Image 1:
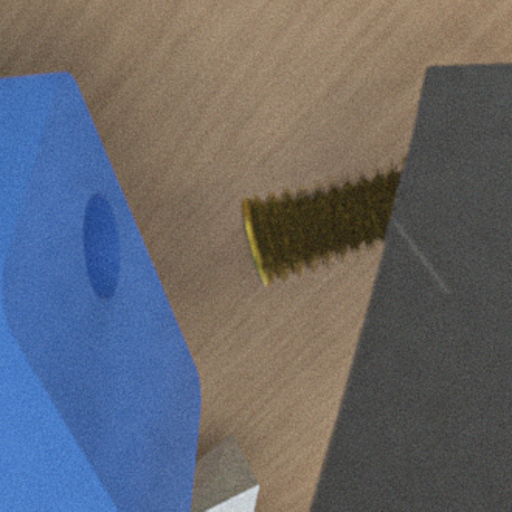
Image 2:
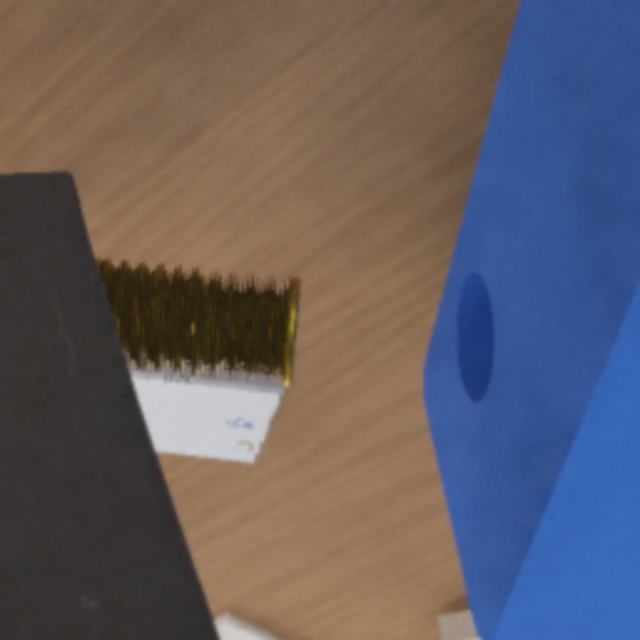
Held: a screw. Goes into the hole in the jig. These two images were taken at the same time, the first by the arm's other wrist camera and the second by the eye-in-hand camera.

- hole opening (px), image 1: (102, 246)
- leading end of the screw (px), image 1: (253, 242)
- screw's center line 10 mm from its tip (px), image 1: (331, 221)
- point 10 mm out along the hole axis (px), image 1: (183, 237)
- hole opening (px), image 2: (474, 336)
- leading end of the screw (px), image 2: (296, 331)
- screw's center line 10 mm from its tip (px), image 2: (199, 322)
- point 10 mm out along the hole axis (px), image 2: (376, 335)
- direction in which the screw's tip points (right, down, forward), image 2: [0.97, 0.09, -0.23]
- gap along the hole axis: 18 mm
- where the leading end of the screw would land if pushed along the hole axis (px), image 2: (478, 334)
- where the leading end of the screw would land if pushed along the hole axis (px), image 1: (104, 259)

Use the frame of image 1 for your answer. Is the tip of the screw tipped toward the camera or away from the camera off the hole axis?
toward

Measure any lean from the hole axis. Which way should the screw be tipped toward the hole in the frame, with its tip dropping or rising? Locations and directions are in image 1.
rising
